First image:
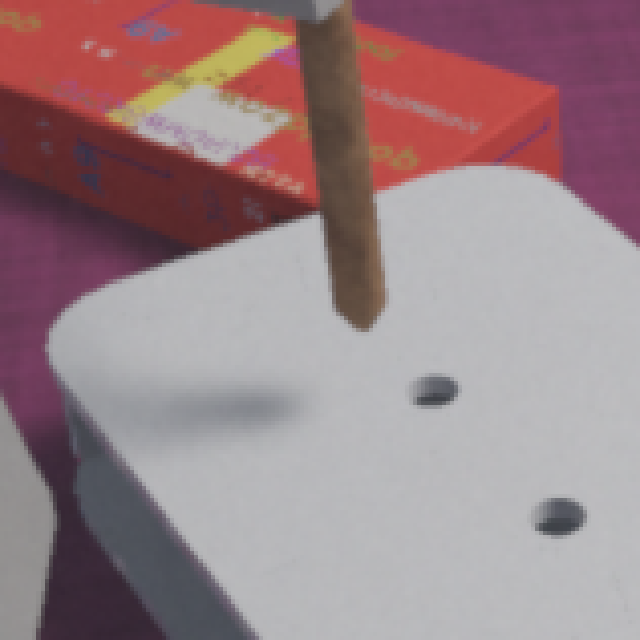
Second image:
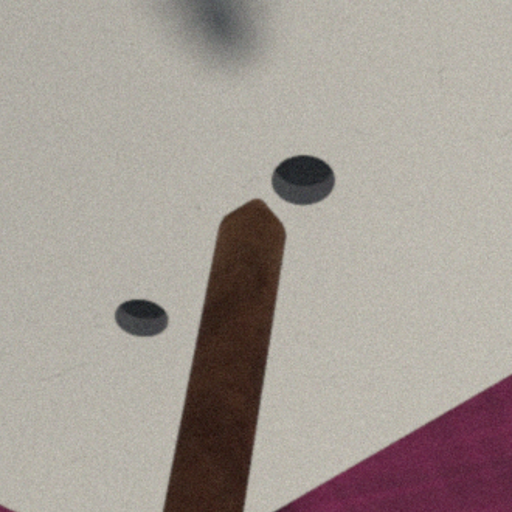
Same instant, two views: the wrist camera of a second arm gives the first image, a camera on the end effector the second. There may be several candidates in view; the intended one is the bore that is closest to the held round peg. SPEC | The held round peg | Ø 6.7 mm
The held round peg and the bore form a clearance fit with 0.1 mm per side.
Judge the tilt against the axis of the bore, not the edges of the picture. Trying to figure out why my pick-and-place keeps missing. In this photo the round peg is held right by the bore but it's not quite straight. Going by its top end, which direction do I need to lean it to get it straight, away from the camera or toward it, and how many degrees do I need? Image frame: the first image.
Away from the camera, 3°
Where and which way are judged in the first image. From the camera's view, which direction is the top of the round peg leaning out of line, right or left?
Left
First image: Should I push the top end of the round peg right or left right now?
Right
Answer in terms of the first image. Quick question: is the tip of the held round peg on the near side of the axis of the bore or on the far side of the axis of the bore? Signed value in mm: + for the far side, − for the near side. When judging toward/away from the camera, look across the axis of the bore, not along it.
-1.3
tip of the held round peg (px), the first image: (363, 328)
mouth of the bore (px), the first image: (432, 391)
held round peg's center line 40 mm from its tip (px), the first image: (327, 50)
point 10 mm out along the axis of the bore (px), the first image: (427, 327)
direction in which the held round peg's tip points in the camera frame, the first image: [0.03, 0.78, 0.63]
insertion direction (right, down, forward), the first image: [0.01, 0.81, 0.58]
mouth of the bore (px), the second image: (303, 180)
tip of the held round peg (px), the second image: (257, 205)
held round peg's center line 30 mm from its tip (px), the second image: (214, 445)
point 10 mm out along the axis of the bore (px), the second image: (298, 246)
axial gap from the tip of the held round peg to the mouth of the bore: 11.7 mm
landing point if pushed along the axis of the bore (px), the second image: (264, 127)
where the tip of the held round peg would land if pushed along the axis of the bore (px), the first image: (370, 402)
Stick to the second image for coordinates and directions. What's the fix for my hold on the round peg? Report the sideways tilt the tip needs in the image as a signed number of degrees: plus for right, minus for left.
-3°
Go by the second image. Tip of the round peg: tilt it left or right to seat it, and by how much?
Left by 3°
